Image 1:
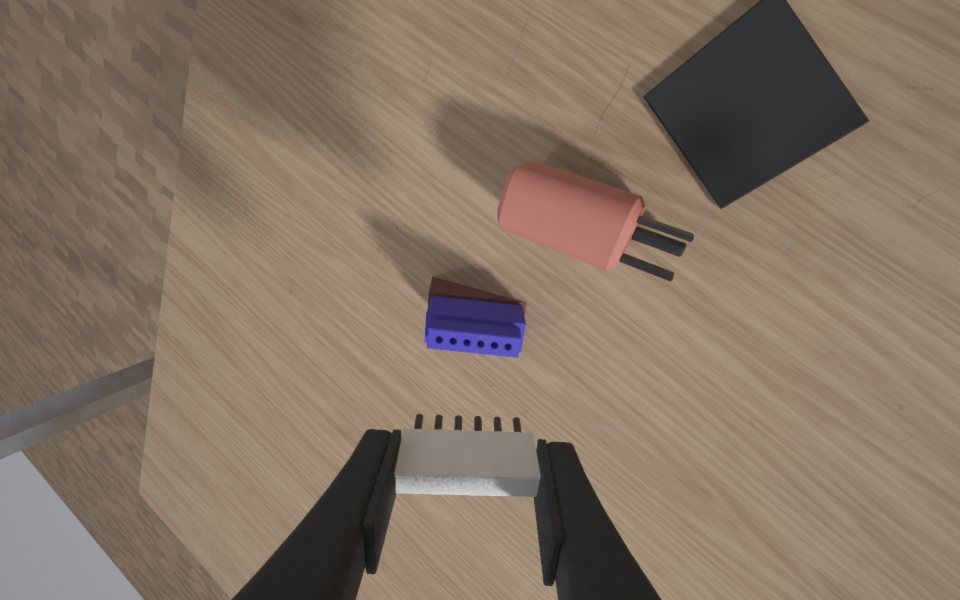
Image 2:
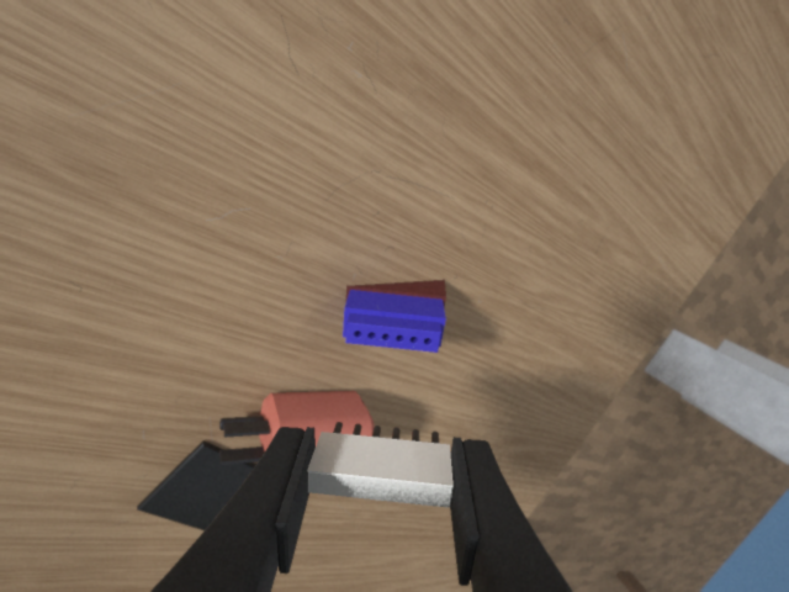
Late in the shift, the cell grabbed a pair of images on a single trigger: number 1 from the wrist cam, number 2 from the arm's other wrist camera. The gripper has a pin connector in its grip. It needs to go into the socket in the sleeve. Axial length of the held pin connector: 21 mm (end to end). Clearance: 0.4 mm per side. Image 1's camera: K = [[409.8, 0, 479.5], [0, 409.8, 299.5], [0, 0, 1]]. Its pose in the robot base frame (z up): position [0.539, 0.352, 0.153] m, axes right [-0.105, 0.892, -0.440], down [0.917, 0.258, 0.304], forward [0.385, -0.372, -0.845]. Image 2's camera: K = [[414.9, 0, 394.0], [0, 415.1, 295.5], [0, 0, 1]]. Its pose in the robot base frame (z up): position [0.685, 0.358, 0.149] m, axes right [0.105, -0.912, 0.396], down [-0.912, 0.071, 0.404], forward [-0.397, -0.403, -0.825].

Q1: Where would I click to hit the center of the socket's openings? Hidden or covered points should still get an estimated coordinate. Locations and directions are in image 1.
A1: (473, 343)
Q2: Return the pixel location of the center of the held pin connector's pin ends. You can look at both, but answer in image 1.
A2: (468, 418)
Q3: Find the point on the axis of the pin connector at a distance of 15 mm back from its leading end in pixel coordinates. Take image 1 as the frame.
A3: (467, 464)
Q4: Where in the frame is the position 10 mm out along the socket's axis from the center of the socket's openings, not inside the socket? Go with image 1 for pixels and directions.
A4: (472, 357)
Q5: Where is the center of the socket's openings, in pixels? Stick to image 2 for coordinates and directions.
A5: (392, 338)
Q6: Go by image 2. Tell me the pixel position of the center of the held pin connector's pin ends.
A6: (386, 429)
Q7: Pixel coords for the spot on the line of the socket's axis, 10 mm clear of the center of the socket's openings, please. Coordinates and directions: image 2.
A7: (392, 352)
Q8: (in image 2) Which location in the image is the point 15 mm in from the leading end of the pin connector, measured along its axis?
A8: (381, 470)
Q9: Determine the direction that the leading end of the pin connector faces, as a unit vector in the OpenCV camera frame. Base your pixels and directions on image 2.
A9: [0.07, -0.32, 0.94]
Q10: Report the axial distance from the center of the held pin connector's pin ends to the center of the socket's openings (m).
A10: 0.045
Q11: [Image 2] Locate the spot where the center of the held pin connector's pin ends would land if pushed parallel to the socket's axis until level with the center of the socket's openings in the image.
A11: (392, 343)
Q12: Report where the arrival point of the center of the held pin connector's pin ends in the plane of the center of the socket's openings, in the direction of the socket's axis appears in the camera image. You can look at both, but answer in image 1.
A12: (474, 337)
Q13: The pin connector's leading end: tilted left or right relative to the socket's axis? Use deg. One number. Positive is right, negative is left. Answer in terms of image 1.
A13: -3
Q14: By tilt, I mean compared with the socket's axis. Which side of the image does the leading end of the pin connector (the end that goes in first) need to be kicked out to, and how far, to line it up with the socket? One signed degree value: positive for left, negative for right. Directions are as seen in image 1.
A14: -3°
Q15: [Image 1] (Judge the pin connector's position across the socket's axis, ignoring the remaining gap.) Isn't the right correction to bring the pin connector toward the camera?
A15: No
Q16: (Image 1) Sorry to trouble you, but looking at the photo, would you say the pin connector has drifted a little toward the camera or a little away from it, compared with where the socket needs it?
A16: toward
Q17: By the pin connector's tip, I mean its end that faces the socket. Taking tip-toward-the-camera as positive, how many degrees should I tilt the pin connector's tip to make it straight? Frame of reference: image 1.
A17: -4 degrees
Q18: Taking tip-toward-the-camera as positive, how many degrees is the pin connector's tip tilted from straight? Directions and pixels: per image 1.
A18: 4 degrees
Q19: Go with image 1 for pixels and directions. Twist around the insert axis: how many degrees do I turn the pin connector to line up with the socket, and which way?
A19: 2°, clockwise
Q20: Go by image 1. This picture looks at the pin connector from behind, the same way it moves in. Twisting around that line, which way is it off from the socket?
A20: Counterclockwise.
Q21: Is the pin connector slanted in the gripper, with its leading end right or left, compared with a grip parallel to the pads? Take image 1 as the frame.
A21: left
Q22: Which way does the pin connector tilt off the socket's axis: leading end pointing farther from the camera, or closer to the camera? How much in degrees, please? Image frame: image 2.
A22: 4 degrees farther
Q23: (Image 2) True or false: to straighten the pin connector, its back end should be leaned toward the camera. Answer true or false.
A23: false
